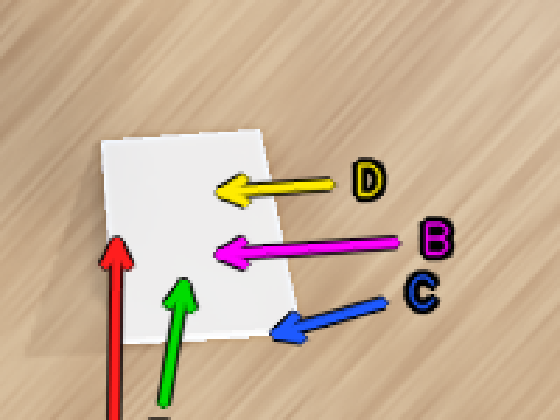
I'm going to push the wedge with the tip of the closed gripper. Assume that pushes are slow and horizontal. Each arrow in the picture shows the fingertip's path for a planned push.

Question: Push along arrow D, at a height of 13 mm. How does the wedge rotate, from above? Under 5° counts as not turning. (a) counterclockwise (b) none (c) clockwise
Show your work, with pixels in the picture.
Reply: The push goes from (329, 184) to (221, 192).
In the picture, it goes mostly left.
The center of mass is at (192, 254).
The push's line passes above the center of mass.
Pushing left, above the center of mass, turns it counterclockwise.
Answer: a
